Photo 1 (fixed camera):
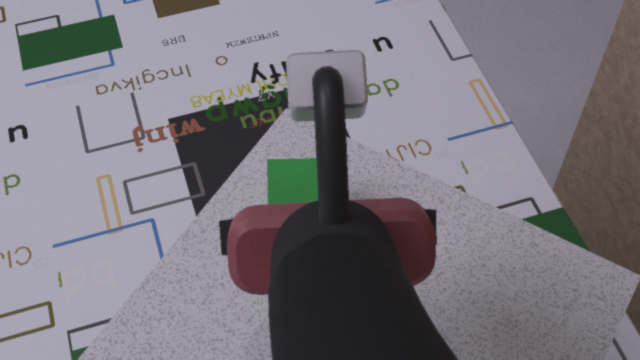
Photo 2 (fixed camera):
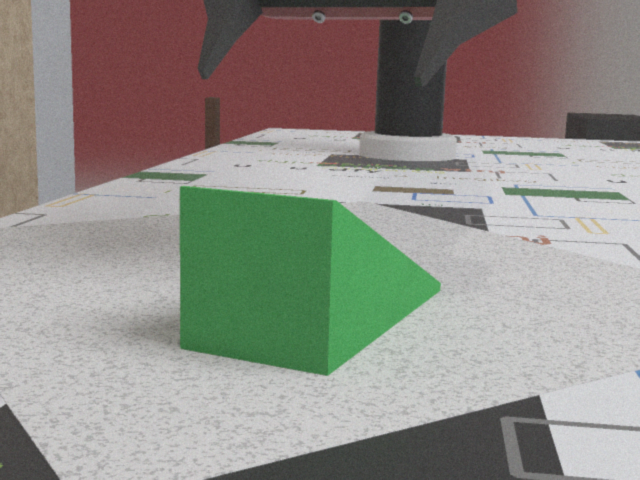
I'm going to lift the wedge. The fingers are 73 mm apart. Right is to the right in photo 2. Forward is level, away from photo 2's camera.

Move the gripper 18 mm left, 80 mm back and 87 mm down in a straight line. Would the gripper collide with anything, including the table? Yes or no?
Yes
